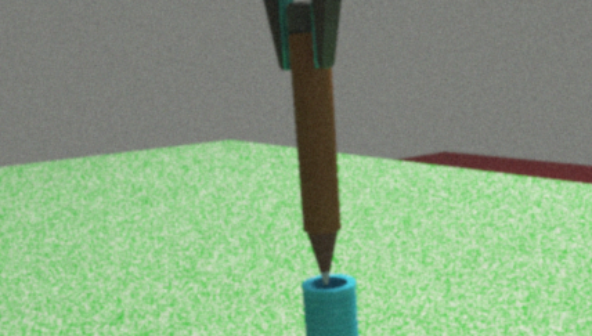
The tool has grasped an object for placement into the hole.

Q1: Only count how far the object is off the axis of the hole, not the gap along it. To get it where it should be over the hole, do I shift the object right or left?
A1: right

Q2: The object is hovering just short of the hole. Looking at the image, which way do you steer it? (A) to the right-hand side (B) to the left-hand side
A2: A

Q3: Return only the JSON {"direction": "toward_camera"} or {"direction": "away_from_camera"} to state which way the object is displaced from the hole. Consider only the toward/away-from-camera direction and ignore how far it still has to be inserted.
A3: {"direction": "toward_camera"}

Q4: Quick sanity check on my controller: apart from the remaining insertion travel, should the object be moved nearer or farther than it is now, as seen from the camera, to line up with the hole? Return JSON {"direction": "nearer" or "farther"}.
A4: {"direction": "farther"}

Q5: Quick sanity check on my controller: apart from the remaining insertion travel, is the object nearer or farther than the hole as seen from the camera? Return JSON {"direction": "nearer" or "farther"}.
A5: {"direction": "nearer"}
